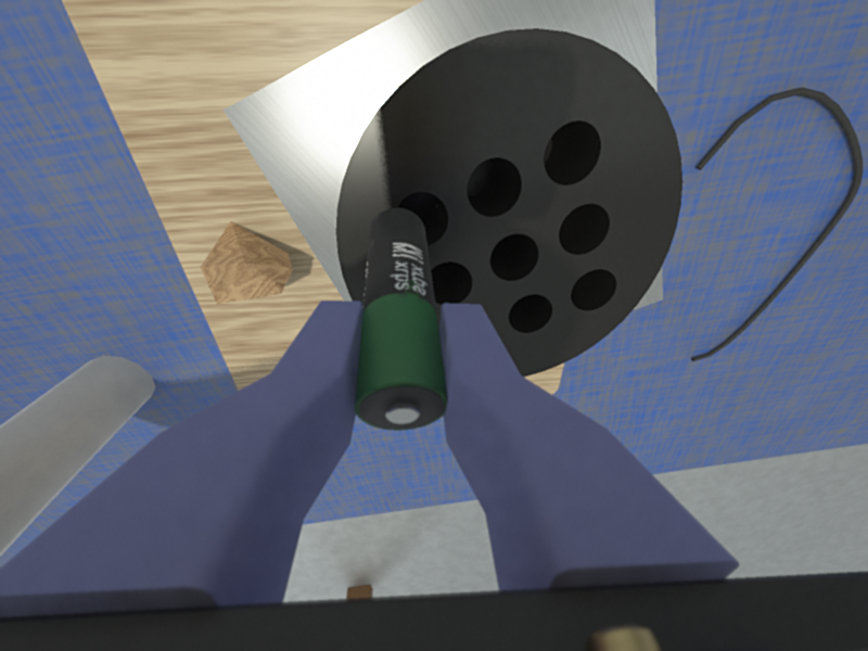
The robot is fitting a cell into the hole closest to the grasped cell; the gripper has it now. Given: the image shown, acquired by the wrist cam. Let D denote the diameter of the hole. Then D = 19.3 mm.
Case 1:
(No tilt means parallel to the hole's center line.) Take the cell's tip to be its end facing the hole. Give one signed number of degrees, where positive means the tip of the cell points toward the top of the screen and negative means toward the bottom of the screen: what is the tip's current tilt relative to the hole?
15.3
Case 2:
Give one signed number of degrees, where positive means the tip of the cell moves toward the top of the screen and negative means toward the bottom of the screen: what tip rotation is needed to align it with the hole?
-15.3
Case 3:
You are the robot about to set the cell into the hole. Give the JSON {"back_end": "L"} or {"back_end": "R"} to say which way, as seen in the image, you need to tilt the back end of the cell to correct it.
{"back_end": "L"}
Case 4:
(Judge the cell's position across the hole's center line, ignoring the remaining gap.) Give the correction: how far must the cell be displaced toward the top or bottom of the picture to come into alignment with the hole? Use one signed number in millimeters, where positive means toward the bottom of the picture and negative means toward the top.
-2 mm
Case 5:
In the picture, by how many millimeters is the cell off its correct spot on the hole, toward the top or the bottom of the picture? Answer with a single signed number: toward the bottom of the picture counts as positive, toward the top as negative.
+2 mm
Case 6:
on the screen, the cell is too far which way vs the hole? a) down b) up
a
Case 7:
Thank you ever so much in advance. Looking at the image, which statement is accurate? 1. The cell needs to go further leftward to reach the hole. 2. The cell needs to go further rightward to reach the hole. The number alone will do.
2
